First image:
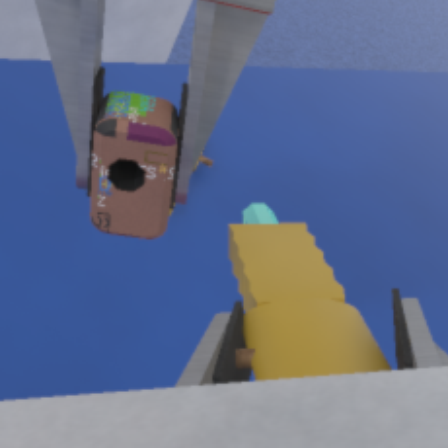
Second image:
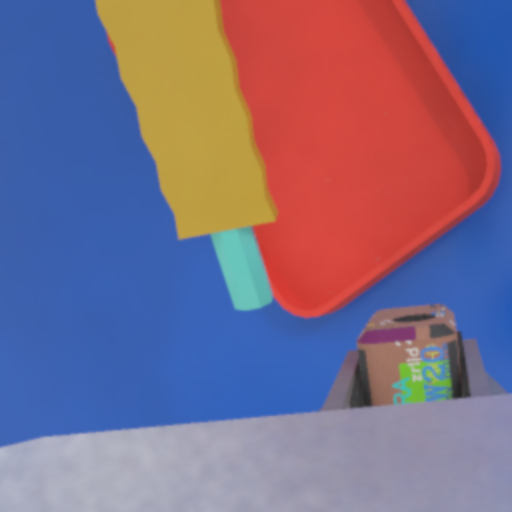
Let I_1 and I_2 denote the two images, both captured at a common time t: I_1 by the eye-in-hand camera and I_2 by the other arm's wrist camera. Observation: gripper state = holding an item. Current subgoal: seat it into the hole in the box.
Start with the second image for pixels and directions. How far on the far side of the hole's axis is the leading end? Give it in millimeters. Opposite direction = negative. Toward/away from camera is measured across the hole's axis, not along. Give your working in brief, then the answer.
The second image: leading end at [254, 303], hole at [414, 318]
The first image: leading end at [257, 217], hole at [126, 175]
Let g be the gap along the axis, d the offset away from the second image's camera, and s the offset to the right in the second image
s ≈ -31.1 mm
In the second image it looks 6.3 mm out along the axis: 0.99 g + 0.16 d + 0.02 s = 6.3
In the first image it looks 3.2 mm out along the axis: 0.49 g + 0.84 d + 0.21 s = 3.2
Solving: g = 5.7 mm, d = 8.3 mm
Final answer: 8.3
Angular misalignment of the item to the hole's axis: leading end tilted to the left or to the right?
Right
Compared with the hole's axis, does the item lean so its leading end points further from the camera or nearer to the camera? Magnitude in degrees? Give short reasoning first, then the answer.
If it were straight, the item would be seen about 84° from end-on
It's seen about 72° from end-on
Its rear end leans 84 - 72 = 12° nearer to the camera, so its leading end points further from the camera
Final answer: Further, 12°
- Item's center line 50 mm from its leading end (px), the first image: [294, 304]
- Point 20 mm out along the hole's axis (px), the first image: [119, 220]
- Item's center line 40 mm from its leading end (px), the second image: [187, 88]
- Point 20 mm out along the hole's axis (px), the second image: [403, 215]
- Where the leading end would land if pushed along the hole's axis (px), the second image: [259, 330]
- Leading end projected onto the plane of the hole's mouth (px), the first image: [256, 205]
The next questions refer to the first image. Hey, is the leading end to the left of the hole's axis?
No
